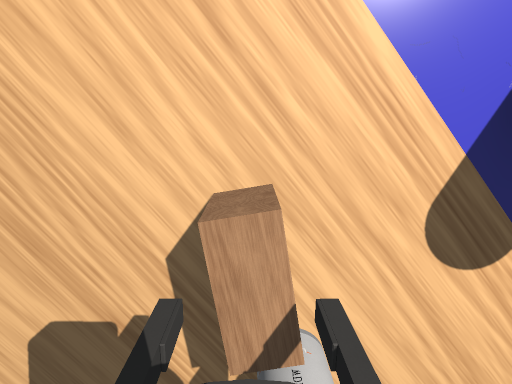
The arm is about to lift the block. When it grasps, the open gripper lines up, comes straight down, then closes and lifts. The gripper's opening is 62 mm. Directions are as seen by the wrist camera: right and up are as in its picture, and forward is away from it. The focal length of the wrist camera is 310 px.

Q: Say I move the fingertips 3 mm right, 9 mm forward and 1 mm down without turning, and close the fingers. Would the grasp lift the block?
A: No.

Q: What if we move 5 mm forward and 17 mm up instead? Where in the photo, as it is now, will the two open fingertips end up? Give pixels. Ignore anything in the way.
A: (185, 270) and (312, 270)

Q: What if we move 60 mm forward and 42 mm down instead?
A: (204, 339) and (297, 339)

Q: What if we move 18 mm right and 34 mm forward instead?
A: (227, 287) and (334, 287)

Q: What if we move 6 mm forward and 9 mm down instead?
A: (186, 323) and (312, 323)

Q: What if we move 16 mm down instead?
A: (183, 343) and (315, 343)

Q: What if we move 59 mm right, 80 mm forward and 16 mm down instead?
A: (290, 290) and (374, 290)

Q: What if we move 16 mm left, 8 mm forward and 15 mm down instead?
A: (154, 332) and (279, 332)
